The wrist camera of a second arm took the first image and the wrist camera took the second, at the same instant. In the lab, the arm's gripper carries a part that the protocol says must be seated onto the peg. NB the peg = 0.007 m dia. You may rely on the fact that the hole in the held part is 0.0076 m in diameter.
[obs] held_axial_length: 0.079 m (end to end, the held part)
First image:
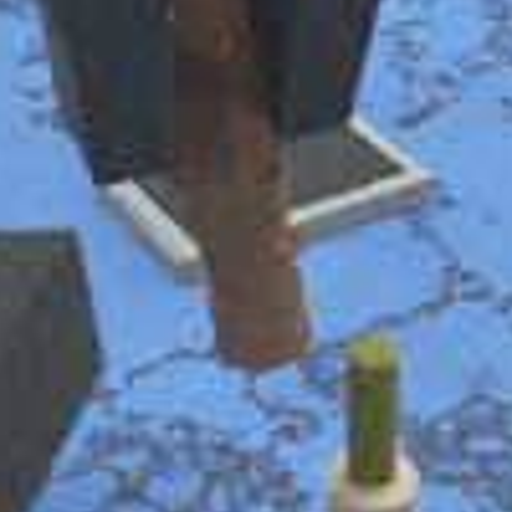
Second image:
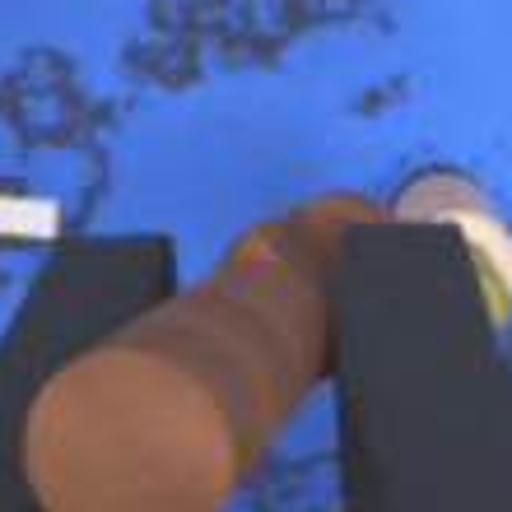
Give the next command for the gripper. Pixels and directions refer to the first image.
Tilt the part's back end 7.6° right, pivoting on its leading end. Move the part 14 mm right. Then slide it straight on.
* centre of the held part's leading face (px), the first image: (265, 342)
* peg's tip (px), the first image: (373, 349)
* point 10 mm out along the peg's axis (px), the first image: (374, 286)
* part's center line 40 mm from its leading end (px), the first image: (208, 71)
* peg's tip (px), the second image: (475, 305)
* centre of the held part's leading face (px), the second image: (343, 251)
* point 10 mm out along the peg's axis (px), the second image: (483, 326)
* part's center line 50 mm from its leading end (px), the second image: (239, 349)
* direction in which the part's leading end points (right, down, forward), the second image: [0.20, -0.18, 0.96]
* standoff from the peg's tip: 1 mm
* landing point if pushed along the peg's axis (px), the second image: (343, 250)
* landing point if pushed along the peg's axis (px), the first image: (265, 348)
